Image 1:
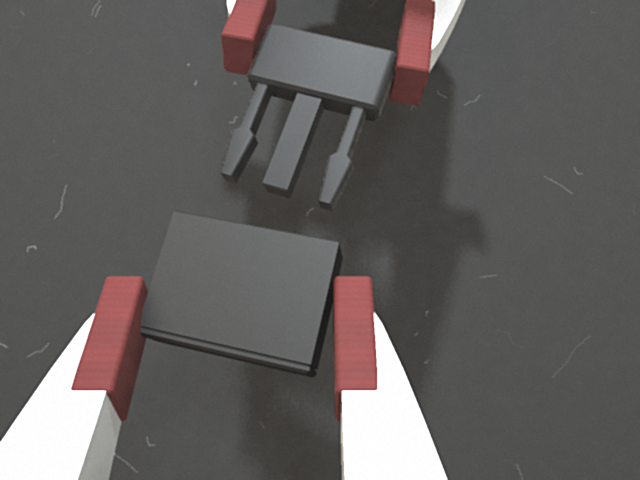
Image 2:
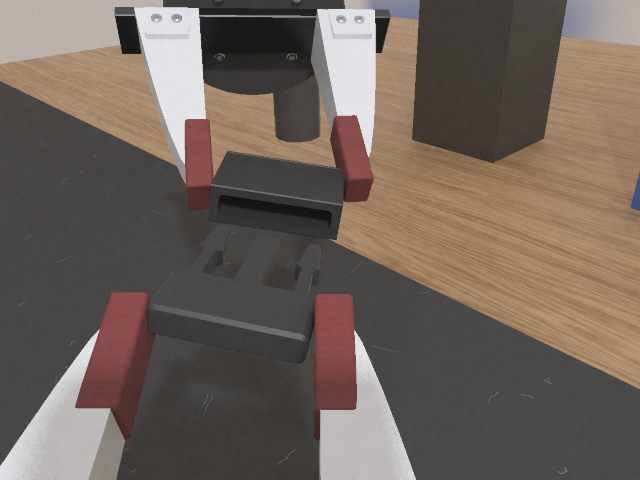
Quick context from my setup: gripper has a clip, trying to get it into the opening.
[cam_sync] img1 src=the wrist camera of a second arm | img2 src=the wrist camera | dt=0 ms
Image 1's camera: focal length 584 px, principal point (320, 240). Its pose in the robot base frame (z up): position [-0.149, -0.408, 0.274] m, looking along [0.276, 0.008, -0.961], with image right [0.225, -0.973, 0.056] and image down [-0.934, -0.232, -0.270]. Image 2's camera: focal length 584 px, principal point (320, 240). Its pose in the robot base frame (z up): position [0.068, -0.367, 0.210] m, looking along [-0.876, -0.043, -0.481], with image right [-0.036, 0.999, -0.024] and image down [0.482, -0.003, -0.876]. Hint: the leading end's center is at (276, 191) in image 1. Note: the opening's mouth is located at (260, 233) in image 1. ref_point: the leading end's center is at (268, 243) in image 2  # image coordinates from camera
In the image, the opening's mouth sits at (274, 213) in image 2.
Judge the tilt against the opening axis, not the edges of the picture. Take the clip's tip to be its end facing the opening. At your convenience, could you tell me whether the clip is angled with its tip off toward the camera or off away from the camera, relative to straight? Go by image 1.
Away
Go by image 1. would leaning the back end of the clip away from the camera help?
yes
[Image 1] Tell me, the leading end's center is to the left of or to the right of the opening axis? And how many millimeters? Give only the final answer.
1 mm right
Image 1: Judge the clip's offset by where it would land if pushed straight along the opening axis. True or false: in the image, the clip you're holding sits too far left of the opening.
False
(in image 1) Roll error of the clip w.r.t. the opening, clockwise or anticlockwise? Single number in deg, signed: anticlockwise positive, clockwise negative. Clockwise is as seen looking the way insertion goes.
0
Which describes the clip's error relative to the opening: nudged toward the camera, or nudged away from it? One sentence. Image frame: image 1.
It's nudged away from the camera.
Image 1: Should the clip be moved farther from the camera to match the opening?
No
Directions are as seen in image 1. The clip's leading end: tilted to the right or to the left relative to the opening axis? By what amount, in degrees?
6° left
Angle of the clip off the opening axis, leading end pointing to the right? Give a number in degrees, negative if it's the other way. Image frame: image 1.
-6
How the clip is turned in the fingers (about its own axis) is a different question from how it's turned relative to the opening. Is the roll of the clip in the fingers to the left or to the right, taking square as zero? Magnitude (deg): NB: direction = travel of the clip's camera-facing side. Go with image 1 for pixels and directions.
8° left
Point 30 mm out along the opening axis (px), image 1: (287, 134)
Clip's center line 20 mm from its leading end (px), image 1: (299, 129)
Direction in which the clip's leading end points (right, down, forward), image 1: [-0.32, 0.91, -0.24]
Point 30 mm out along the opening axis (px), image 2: (264, 258)
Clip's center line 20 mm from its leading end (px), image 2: (253, 275)
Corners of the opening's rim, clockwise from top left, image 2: (218, 194), (332, 211), (329, 231), (217, 214)
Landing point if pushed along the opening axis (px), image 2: (273, 224)
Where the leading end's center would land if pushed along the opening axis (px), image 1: (263, 238)
